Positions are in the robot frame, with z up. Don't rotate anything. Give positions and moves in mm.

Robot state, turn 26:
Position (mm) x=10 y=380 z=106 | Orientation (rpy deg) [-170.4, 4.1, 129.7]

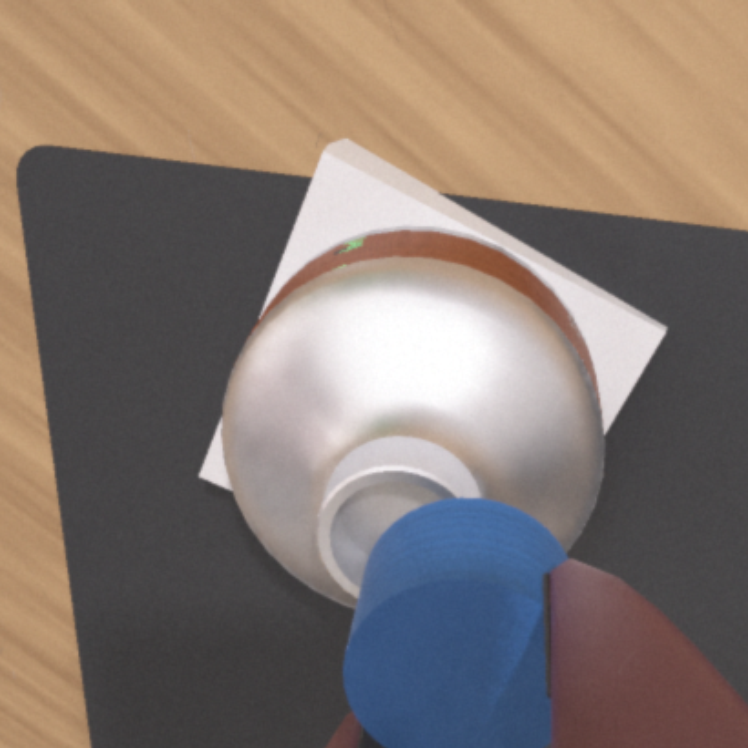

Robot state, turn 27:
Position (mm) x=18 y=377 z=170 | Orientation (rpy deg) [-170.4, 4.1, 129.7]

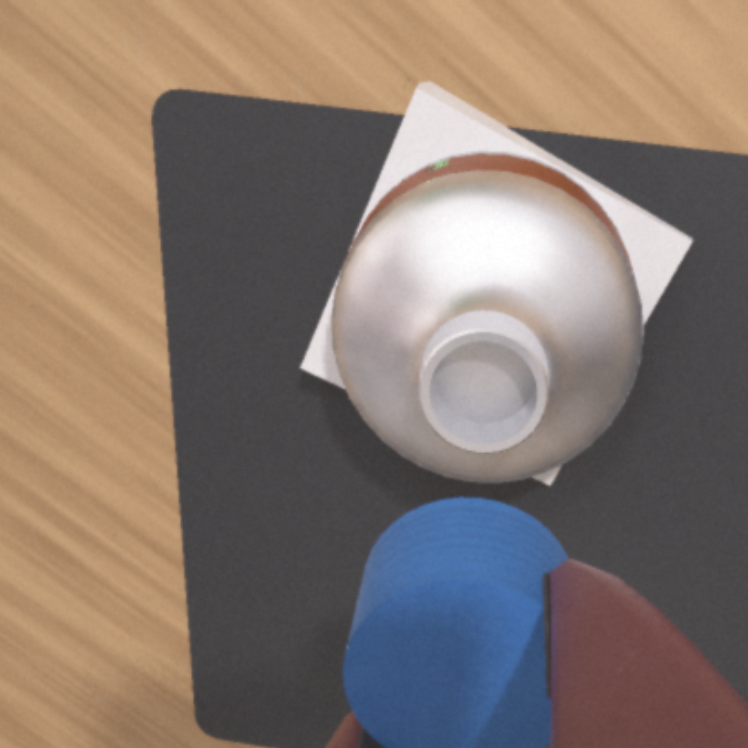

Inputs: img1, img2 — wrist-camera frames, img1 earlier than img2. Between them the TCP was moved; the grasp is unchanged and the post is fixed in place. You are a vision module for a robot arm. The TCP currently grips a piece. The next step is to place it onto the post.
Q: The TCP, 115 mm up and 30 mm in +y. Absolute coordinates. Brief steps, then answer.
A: Now at x=18 y=377 z=170
Move by x=0 y=30 z=115
x: 18 + 0 = 18
y: 377 + 30 = 407
z: 170 + 115 = 285
Answer: x=18 y=407 z=285

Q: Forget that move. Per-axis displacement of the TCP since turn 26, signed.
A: x=8 y=-3 z=64
